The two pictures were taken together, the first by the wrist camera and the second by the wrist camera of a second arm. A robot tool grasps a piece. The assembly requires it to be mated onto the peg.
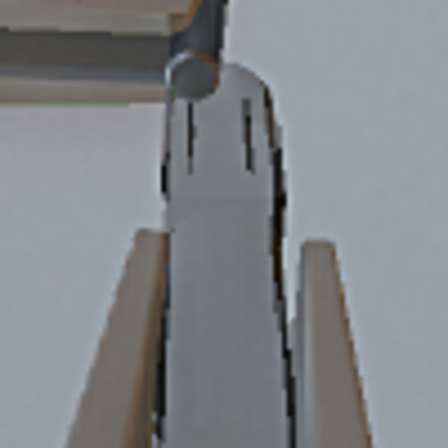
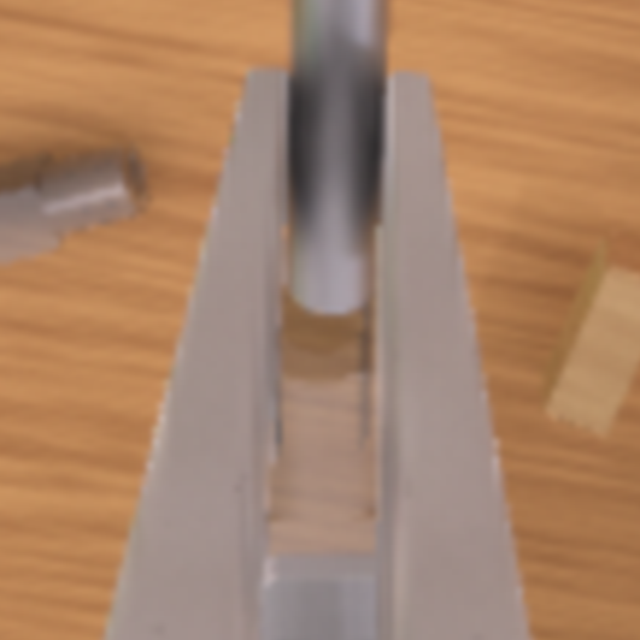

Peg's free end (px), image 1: (192, 78)
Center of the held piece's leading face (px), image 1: (218, 110)
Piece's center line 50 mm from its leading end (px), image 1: (225, 397)
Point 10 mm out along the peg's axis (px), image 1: (186, 120)
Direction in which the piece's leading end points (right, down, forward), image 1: [-0.06, -0.28, 0.96]
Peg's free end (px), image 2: (331, 282)
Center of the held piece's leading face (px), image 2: (320, 311)
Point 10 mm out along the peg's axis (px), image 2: (327, 388)
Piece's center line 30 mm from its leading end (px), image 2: (320, 576)
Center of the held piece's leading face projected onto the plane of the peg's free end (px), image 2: (322, 245)
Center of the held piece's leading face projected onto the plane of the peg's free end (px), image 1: (221, 84)
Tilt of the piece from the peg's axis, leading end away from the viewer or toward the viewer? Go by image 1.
Away
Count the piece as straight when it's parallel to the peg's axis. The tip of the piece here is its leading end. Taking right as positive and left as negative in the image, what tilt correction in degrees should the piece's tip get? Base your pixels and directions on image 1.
3°
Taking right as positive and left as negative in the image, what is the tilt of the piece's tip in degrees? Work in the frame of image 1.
-3°
